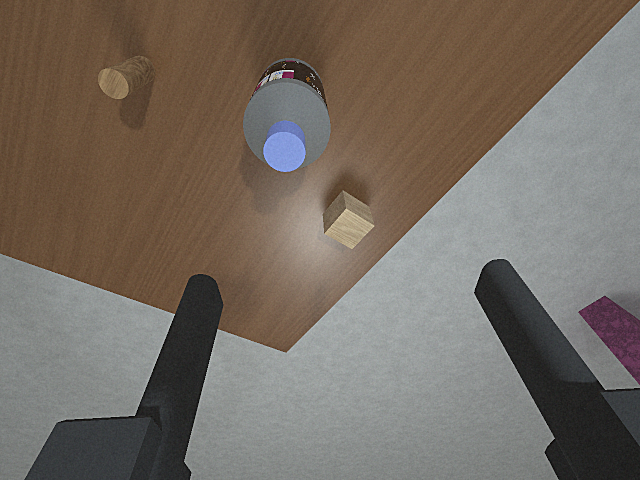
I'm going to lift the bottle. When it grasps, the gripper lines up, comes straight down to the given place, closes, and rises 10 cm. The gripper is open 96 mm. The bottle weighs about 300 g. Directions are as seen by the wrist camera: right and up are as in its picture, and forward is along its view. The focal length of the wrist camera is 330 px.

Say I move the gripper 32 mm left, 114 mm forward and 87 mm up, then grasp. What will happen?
It's held firmly, and lifts cleanly.

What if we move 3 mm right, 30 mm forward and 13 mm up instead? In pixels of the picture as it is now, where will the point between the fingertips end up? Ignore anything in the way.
(349, 246)

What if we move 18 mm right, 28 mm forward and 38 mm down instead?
(382, 357)
